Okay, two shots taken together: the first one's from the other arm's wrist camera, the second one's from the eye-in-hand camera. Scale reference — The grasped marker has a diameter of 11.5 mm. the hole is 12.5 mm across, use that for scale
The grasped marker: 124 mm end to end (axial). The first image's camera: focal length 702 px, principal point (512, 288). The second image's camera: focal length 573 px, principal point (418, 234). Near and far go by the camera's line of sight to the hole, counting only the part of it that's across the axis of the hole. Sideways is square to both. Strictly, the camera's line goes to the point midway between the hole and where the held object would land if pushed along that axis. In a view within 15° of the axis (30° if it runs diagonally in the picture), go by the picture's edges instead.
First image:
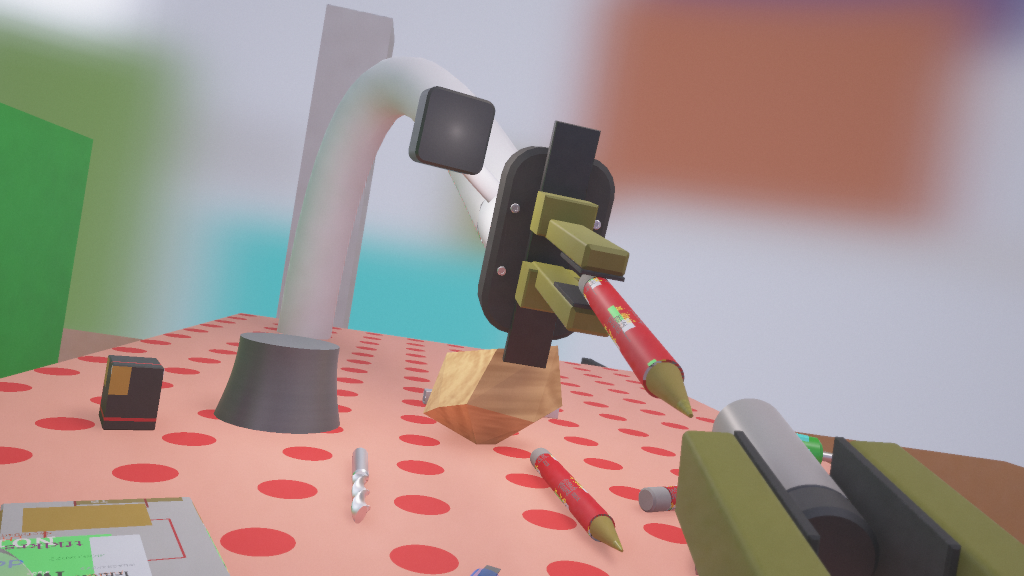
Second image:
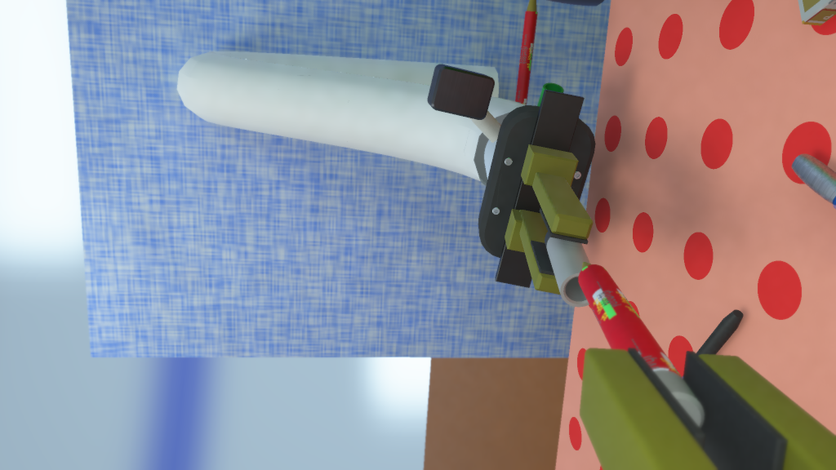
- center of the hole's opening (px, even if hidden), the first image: (748, 432)
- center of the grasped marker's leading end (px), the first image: (690, 415)
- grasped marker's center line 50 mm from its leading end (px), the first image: (637, 344)
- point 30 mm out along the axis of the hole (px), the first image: (723, 392)
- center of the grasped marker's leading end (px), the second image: (584, 263)
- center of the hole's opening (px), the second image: (580, 290)
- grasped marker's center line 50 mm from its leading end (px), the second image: (607, 302)
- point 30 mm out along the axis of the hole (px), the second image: (594, 328)
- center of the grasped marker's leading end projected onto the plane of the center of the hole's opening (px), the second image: (583, 261)
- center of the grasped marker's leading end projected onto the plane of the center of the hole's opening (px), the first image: (691, 417)
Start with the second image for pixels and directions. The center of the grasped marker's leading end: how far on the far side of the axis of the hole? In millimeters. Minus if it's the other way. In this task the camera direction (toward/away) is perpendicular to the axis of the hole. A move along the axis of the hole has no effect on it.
-12.5
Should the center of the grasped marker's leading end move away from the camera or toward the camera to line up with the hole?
away
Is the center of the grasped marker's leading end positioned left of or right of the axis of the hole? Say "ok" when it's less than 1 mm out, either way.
right
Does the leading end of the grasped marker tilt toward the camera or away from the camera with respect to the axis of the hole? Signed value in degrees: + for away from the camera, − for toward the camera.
11.4
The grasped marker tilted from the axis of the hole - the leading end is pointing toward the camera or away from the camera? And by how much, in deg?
away, 11.4°
